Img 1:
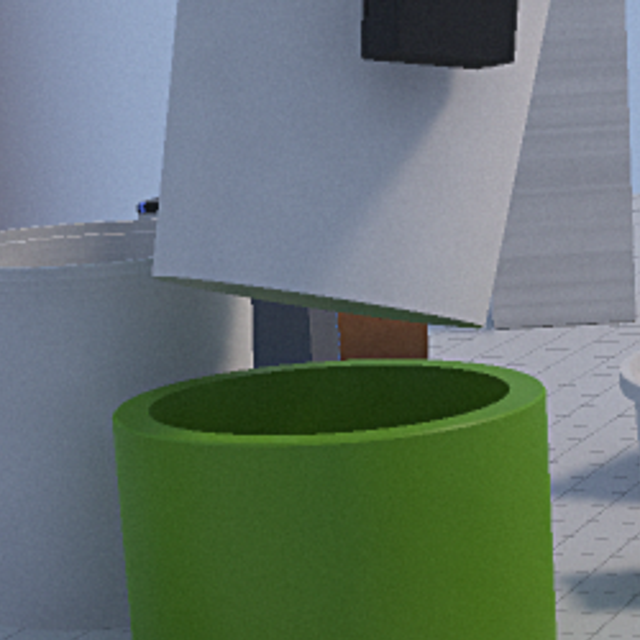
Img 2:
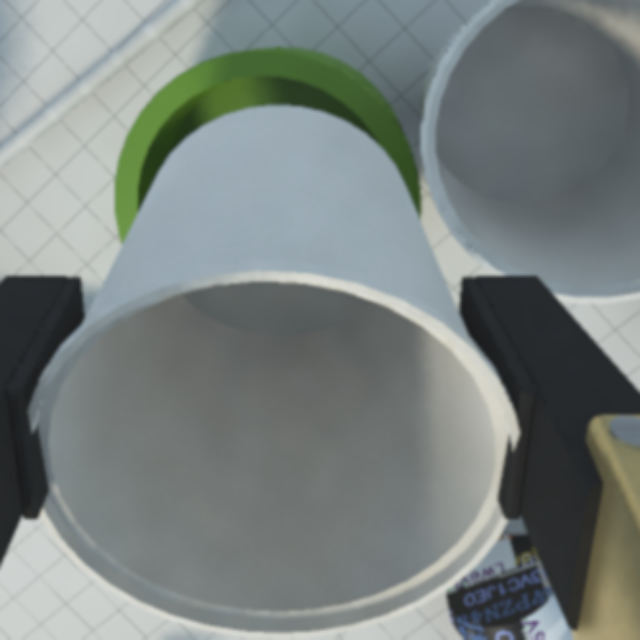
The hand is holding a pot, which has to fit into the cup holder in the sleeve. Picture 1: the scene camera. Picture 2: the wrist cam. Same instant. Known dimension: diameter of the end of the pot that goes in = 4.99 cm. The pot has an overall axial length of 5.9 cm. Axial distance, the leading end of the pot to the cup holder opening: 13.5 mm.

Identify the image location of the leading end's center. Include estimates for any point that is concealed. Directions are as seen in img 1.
(318, 302)
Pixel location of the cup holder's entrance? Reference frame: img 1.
(329, 397)
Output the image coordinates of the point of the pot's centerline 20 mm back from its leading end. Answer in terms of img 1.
(338, 168)
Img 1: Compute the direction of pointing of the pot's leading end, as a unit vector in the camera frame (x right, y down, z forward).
[-0.15, 0.99, 0.08]
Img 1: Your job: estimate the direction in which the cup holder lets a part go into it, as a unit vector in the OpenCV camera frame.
[0.06, 0.96, 0.27]
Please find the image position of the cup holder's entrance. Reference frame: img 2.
(263, 206)
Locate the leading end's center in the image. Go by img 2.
(279, 229)
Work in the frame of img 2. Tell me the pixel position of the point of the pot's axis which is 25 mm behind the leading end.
(276, 308)
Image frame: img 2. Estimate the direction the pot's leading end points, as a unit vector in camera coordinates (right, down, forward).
[0.03, -0.43, 0.90]
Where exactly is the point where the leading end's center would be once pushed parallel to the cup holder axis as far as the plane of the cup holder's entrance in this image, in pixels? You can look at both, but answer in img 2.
(286, 213)
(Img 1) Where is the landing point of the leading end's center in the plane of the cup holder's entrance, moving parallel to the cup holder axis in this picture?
(324, 392)
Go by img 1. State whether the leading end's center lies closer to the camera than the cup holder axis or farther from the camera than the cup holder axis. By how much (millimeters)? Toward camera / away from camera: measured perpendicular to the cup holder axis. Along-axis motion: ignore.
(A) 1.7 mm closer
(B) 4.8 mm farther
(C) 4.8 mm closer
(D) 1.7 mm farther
B
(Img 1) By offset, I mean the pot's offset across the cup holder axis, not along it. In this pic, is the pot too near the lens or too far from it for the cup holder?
Too far
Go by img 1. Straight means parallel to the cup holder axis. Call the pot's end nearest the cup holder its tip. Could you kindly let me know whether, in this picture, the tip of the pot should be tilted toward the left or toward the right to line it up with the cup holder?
The tip should be tilted toward the right.
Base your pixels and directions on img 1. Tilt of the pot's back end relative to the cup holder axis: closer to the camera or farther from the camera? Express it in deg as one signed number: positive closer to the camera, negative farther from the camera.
-10.8
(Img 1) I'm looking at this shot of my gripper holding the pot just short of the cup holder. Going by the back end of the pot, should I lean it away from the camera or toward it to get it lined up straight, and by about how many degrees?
Toward the camera, 10.8°
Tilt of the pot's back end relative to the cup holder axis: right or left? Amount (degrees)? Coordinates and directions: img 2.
5.1° right
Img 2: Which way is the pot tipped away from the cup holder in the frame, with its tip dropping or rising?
rising
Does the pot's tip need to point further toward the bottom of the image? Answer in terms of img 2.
Yes
